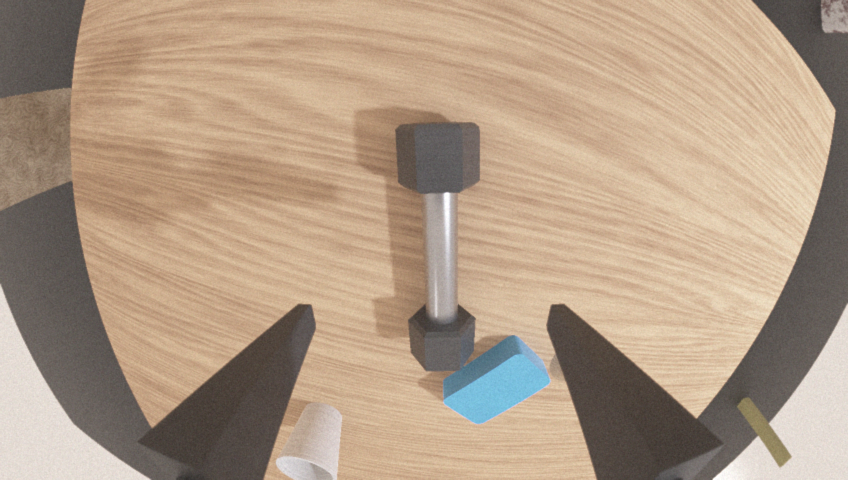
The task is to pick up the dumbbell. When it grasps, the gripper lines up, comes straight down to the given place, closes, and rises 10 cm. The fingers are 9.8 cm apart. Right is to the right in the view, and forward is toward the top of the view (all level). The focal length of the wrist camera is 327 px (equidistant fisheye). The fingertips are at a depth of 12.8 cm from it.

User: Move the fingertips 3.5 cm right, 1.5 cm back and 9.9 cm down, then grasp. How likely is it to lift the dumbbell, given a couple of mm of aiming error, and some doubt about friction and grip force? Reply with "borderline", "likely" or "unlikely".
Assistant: likely

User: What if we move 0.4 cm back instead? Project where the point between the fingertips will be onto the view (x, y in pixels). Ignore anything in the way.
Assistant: [431, 326]

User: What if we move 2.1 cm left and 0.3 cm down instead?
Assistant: [379, 314]

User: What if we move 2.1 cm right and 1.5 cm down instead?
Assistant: [479, 298]

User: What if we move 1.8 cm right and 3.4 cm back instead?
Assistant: [469, 377]
